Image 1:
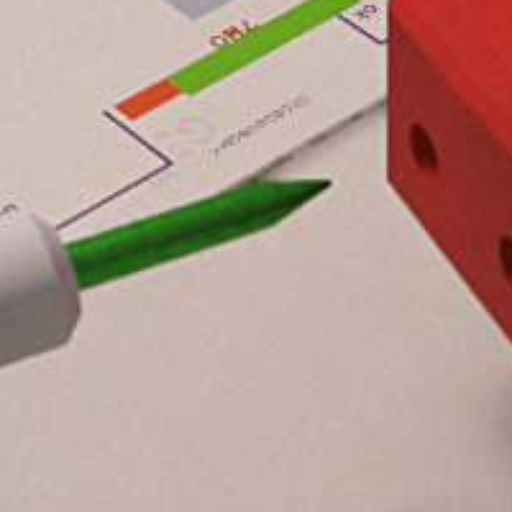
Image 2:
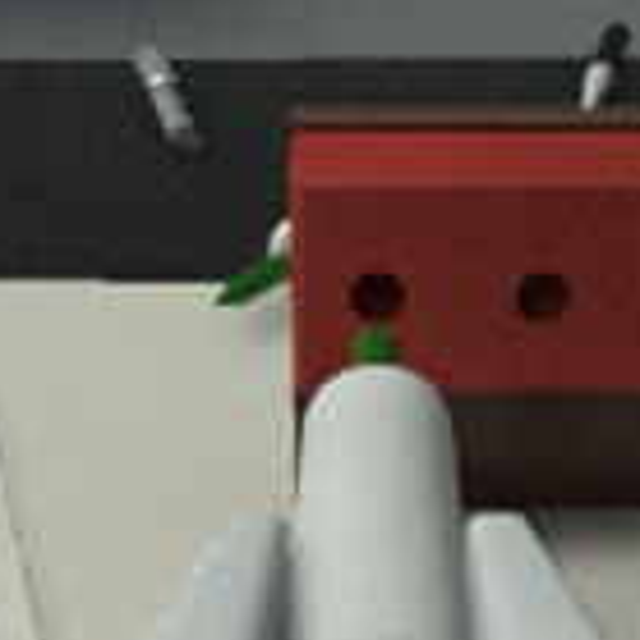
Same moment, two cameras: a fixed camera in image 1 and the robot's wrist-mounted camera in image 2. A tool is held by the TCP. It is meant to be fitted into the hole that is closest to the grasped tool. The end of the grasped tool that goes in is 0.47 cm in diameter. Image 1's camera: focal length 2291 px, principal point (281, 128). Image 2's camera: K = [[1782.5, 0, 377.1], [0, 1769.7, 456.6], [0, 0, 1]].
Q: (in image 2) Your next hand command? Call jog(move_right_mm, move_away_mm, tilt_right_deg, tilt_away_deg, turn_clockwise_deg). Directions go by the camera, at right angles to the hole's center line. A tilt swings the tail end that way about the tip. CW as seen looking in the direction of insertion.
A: jog(0.0, 0.2, 0, 0, 0)
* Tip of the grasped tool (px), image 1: (330, 182)
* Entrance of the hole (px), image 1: (424, 153)
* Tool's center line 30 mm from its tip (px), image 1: (37, 279)
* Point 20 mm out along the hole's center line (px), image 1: (237, 215)
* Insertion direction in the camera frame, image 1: [0.91, -0.29, 0.30]
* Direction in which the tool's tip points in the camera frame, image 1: [0.91, -0.29, 0.30]
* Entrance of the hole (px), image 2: (377, 297)
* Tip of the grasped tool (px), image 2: (377, 326)
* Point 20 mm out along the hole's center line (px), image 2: (378, 360)
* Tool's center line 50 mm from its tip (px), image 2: (377, 534)
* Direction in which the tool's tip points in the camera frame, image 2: [0.00, -0.40, 0.92]
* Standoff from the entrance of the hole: 10.1 mm
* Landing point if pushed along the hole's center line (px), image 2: (377, 296)
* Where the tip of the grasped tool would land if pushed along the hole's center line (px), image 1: (424, 151)
